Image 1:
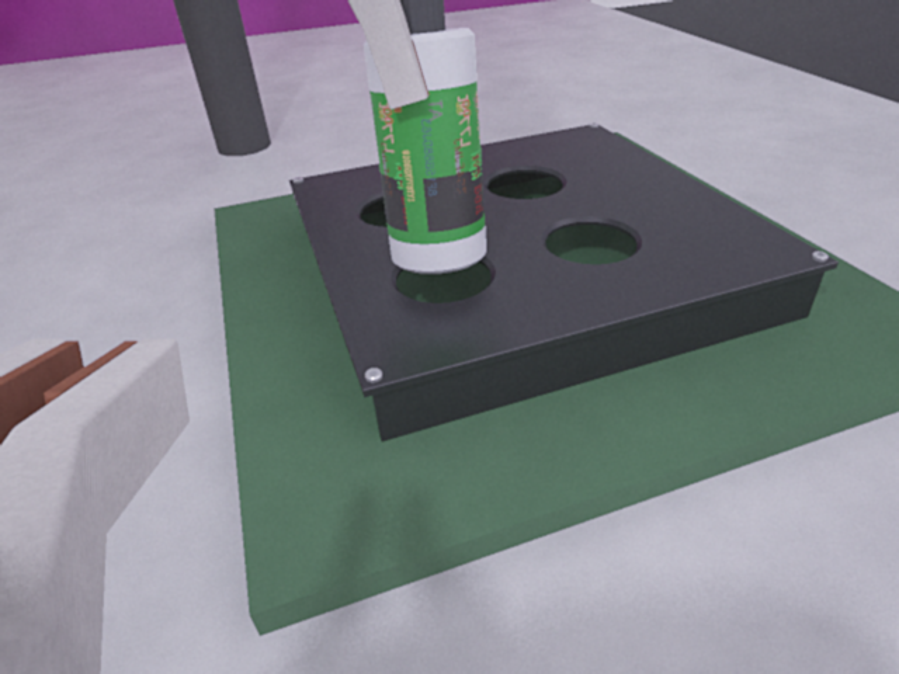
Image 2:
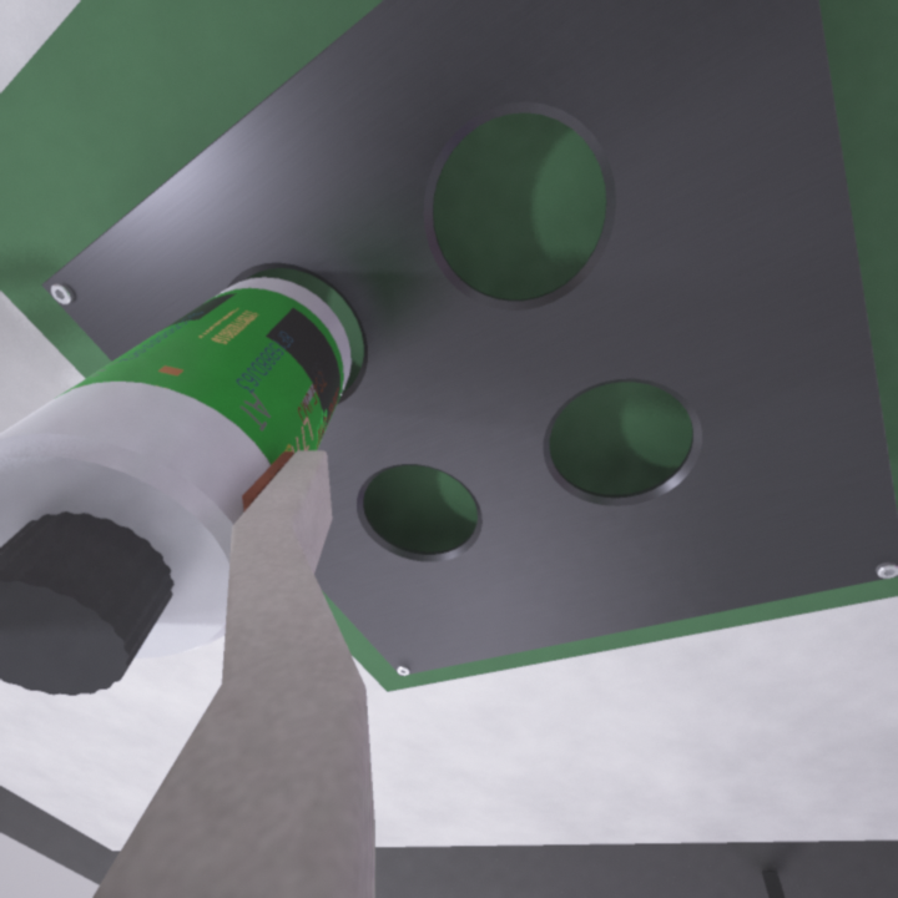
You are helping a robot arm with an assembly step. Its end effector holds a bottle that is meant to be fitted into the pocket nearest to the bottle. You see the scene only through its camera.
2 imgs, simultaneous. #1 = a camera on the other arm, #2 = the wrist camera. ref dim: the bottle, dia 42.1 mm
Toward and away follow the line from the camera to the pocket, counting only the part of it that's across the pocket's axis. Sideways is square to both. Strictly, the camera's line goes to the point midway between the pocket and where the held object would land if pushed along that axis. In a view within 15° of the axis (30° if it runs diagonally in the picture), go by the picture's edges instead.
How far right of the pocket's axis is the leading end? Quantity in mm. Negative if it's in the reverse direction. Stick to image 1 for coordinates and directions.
-1

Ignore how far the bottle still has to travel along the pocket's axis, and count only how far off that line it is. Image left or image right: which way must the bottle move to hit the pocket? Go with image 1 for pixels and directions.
Image right

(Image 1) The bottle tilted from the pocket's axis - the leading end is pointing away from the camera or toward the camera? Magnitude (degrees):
toward, 9°

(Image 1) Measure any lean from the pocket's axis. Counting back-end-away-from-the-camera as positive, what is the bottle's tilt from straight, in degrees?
9 degrees

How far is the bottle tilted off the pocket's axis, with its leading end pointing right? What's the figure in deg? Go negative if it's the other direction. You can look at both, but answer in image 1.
1

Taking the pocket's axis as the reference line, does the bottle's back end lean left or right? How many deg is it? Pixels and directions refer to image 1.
left, 1°

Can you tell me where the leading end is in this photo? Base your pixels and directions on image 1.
(439, 256)

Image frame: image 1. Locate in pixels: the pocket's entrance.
(443, 273)

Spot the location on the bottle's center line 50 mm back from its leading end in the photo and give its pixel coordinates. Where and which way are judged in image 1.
(428, 141)

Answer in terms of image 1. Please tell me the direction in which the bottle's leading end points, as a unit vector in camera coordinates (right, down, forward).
[0.08, 0.87, 0.48]

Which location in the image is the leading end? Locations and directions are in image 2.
(280, 350)

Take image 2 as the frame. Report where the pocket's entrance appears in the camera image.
(292, 342)

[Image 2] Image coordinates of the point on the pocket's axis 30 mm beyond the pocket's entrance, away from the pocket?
(246, 386)

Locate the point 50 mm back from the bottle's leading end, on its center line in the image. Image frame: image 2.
(211, 433)

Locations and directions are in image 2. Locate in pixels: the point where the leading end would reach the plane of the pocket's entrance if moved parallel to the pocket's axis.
(292, 339)

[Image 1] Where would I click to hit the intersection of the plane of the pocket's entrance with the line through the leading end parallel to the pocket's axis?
(440, 273)
